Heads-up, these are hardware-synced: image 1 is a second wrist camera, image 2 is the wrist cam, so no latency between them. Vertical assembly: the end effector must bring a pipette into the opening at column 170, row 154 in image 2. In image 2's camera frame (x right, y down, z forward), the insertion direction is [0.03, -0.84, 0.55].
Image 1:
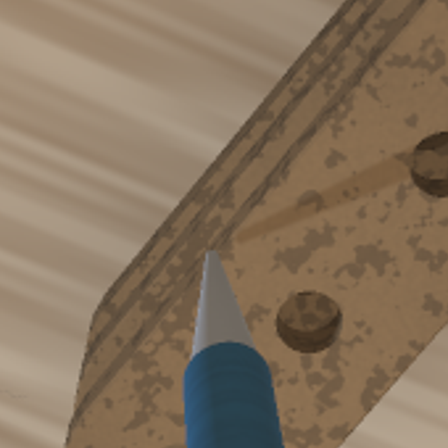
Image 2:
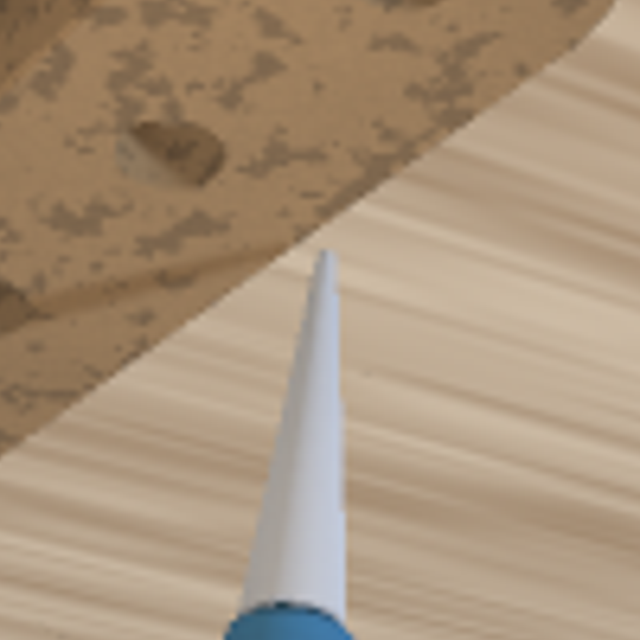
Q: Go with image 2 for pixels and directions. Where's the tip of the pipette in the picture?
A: (326, 256)

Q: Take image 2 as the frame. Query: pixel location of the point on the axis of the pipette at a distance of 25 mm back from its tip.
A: (295, 580)

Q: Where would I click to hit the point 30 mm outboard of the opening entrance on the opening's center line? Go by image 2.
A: (142, 559)

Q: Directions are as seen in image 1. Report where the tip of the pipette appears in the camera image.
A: (212, 256)

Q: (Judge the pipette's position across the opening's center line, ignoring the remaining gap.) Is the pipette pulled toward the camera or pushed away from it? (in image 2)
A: pushed

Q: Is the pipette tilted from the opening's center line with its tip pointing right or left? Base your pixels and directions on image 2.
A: right

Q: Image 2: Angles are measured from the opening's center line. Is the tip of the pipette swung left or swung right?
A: It's swung right.

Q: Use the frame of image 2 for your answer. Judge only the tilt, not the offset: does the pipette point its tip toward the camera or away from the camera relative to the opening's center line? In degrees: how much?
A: toward, 0.1°

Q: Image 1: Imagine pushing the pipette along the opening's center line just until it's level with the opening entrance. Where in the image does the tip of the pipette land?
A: (212, 250)

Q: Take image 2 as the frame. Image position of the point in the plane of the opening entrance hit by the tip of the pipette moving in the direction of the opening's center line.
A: (326, 237)

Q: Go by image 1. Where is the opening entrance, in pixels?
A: (309, 322)

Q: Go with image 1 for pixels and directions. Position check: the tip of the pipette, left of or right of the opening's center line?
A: left

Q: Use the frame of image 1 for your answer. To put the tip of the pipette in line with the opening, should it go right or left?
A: right

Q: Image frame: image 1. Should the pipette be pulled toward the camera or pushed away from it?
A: pushed

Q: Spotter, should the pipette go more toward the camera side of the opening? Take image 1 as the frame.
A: No
